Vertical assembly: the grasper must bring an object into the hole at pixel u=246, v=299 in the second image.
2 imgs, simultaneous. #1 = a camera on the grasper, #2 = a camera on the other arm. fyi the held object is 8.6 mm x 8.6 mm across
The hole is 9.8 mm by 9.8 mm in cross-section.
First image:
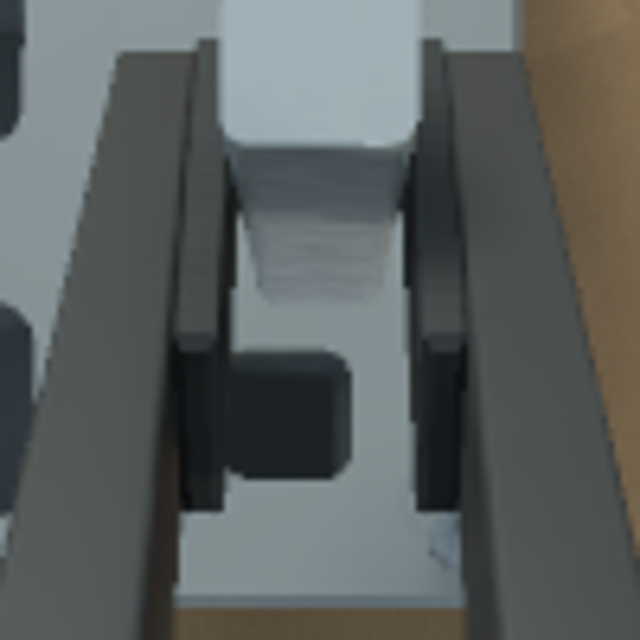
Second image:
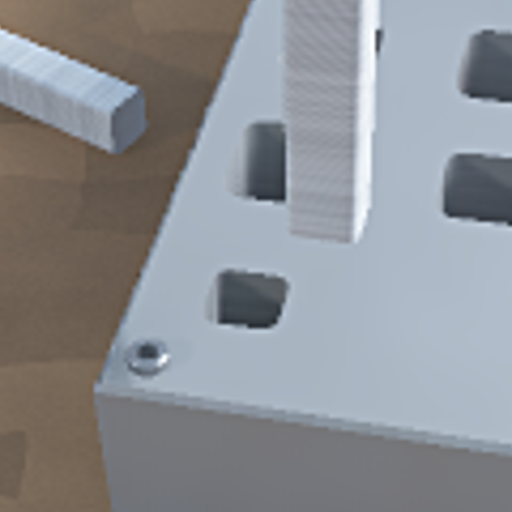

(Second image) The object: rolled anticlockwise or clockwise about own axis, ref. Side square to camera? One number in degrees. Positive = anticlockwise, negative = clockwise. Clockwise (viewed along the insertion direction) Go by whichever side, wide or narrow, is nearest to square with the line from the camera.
-11
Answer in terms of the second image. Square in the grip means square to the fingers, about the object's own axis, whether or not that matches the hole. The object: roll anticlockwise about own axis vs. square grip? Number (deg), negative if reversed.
0
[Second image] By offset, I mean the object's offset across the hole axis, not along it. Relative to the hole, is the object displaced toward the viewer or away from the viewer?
Toward the viewer
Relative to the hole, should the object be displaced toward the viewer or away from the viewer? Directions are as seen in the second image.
Away from the viewer
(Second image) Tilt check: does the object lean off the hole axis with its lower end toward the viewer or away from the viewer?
Toward
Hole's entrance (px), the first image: (286, 414)
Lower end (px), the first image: (320, 242)
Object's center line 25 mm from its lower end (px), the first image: (320, 178)
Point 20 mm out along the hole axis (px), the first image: (295, 392)
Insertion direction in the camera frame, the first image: [-0.05, 0.28, 0.96]
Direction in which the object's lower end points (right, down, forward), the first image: [0.00, 0.28, 0.96]
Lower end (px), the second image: (327, 216)
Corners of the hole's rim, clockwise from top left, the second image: (217, 267), (292, 278), (275, 331), (198, 320)
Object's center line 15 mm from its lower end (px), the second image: (329, 104)
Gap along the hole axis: 16.4 mm
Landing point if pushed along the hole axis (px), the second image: (326, 320)
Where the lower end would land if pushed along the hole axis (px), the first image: (309, 274)
